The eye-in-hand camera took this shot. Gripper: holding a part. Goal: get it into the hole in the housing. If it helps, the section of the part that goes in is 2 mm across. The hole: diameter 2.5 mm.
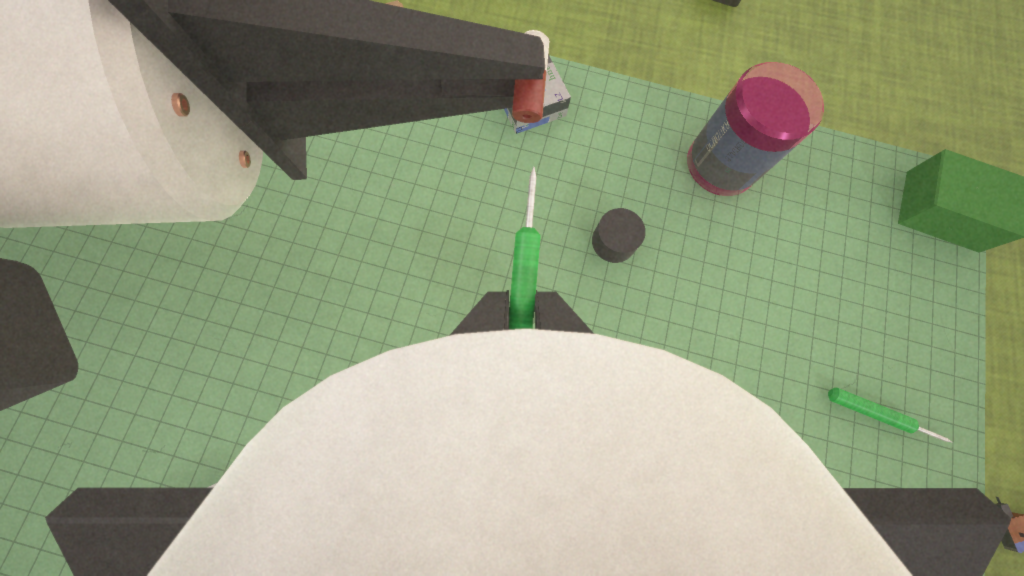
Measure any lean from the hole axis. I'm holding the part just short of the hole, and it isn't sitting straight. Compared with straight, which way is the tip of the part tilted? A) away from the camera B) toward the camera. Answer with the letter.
B
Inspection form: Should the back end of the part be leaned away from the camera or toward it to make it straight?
The back end should be leaned 5° toward the camera.
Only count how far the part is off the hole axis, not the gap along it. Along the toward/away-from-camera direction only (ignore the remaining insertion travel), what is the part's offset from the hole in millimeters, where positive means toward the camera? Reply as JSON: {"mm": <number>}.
{"mm": -5.1}
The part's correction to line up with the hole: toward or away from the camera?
Toward
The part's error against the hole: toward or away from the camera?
Away
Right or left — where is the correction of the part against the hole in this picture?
Left
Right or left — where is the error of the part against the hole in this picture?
Right
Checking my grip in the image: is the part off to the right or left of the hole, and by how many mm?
Right, 3.3 mm
